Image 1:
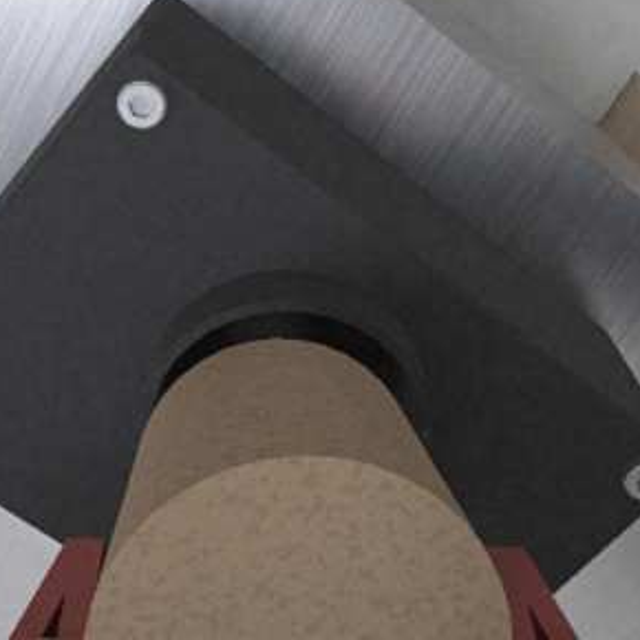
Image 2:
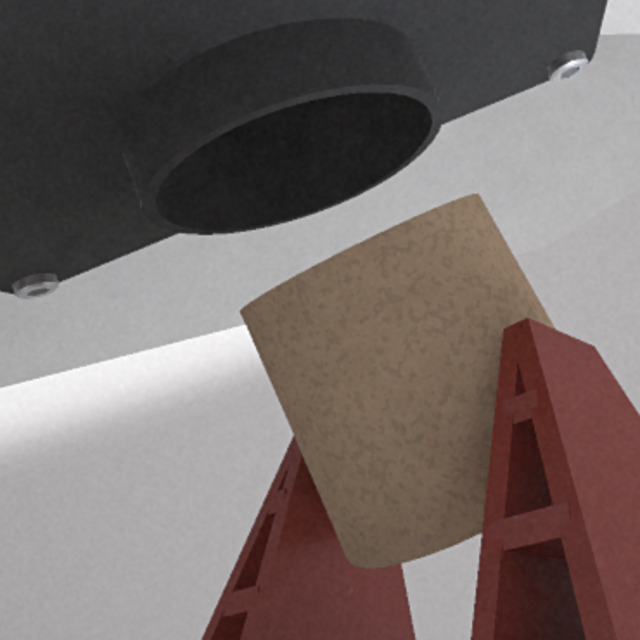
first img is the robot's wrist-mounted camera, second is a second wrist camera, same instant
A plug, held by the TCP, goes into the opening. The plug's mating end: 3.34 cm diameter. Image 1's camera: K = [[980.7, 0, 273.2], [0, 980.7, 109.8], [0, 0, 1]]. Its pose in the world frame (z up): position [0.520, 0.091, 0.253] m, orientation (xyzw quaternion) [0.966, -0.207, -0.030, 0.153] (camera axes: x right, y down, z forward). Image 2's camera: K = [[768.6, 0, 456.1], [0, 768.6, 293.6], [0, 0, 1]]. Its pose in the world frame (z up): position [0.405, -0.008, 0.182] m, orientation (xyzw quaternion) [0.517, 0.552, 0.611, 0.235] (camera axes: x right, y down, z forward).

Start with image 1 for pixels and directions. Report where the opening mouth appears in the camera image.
(285, 431)
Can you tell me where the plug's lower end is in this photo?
(276, 473)
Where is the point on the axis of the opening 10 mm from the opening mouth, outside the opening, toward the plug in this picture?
(287, 484)
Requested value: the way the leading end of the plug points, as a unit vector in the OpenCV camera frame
[-0.06, -0.12, 0.99]
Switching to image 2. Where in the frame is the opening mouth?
(300, 168)
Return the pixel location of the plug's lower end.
(361, 253)
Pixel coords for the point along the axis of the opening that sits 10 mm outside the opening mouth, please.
(329, 244)
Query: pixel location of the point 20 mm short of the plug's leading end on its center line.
(436, 400)
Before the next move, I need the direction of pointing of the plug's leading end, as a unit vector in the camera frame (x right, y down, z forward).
[-0.45, -0.89, -0.03]
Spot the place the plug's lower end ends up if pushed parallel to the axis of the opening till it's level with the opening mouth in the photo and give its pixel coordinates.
(326, 163)
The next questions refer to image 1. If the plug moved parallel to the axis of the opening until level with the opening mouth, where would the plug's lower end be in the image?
(275, 409)
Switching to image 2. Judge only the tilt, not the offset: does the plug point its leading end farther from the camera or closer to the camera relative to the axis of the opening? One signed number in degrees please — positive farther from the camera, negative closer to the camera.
-10
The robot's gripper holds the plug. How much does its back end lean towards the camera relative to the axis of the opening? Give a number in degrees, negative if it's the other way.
-10
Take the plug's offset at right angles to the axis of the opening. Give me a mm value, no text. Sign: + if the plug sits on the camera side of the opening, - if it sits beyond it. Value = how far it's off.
-1
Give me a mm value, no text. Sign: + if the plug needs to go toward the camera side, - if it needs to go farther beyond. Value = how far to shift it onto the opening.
1
